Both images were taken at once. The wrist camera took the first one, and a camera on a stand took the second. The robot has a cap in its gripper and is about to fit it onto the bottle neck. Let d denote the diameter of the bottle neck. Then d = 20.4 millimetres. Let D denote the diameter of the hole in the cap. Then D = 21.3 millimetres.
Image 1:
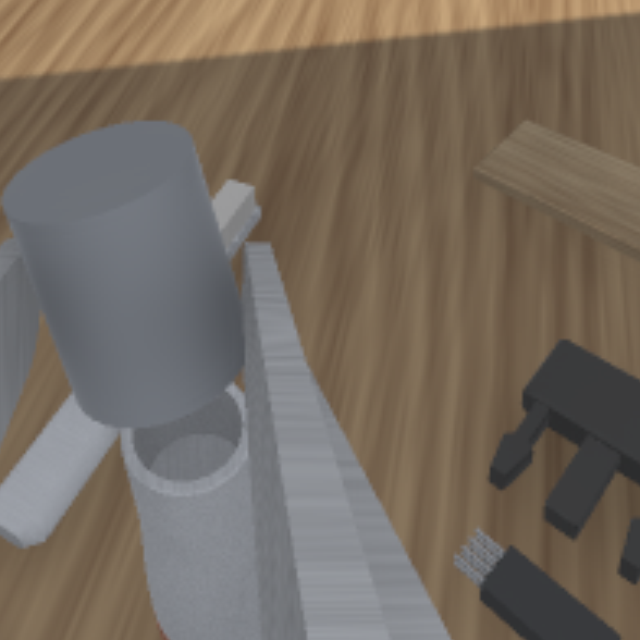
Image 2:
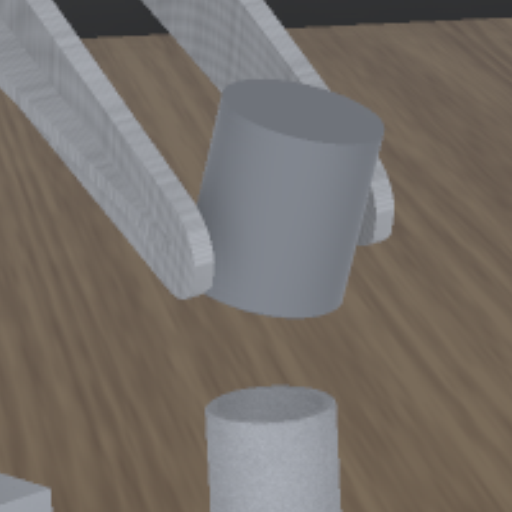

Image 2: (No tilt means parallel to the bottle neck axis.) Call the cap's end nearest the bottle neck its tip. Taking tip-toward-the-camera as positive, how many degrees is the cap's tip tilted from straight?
-8.6 degrees

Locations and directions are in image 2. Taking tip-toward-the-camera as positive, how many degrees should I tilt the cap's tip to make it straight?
8.6 degrees

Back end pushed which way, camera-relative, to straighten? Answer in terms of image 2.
Away from the camera.

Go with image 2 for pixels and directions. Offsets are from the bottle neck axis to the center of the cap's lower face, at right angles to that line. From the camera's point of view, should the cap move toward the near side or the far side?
Toward the near side.

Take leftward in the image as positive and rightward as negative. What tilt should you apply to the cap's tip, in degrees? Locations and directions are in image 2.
-14.4°

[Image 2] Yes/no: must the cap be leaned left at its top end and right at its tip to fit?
yes
